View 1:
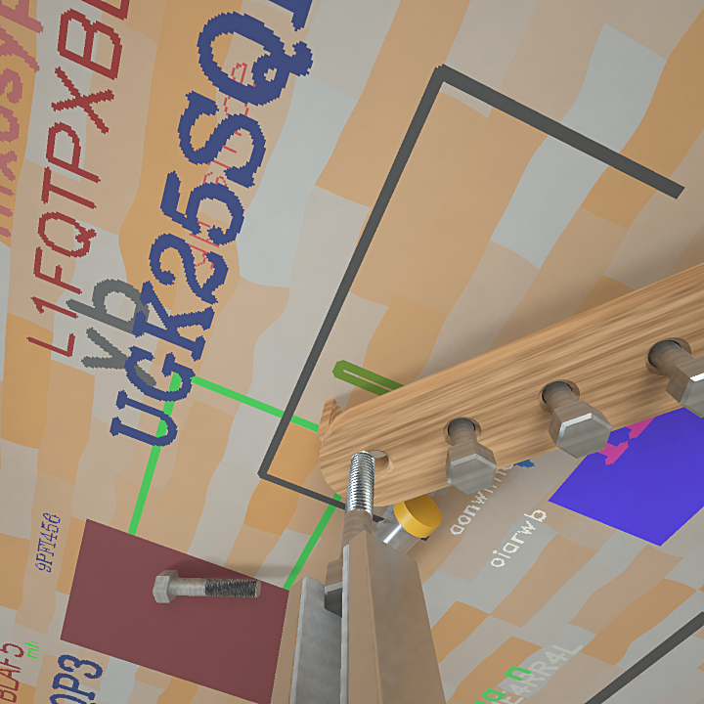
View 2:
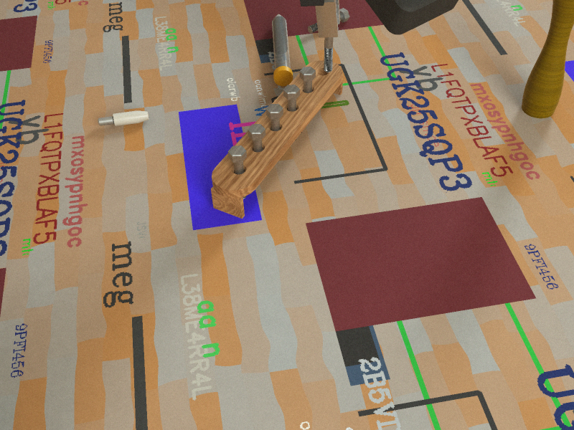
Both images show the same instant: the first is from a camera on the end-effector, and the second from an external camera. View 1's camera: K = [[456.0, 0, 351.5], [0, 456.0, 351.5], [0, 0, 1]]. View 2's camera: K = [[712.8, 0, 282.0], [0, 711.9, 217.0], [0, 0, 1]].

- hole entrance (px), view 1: [375, 464]
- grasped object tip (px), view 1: [363, 460]
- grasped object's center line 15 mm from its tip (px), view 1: [359, 505]
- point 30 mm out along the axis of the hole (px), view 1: [370, 568]
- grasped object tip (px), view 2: [328, 70]
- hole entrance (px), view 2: [322, 71]
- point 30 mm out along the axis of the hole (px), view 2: [322, 33]
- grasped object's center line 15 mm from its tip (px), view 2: [328, 51]
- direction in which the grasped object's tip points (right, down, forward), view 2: [0.03, 0.69, 0.73]
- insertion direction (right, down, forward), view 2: [0.03, 0.70, 0.72]
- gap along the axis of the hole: 1.6 mm
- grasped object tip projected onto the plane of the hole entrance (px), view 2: [328, 71]
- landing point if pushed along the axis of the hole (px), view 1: [363, 455]
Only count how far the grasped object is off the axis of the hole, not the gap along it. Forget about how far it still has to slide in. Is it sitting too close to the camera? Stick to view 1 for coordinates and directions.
Yes
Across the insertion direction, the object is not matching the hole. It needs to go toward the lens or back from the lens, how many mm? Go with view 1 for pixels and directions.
Back from the lens, 2.3 mm.
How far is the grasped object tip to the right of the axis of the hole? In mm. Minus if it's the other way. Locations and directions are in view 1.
-3.2
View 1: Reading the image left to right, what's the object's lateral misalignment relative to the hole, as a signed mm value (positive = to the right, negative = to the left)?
-3.2 mm
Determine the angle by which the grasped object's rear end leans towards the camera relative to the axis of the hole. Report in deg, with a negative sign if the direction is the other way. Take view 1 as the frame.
+1
